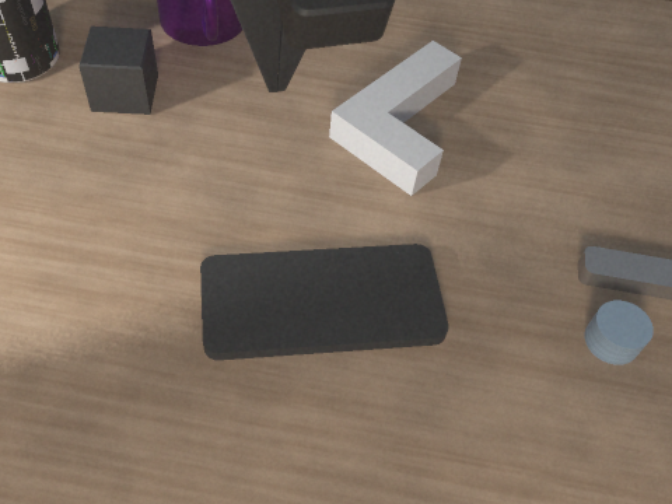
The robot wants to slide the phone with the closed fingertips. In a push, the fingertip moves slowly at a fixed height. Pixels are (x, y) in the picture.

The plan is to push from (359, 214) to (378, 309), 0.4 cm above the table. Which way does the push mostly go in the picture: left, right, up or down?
down

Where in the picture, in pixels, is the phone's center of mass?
(322, 299)

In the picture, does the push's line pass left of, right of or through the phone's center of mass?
Right of it

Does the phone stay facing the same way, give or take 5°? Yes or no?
No
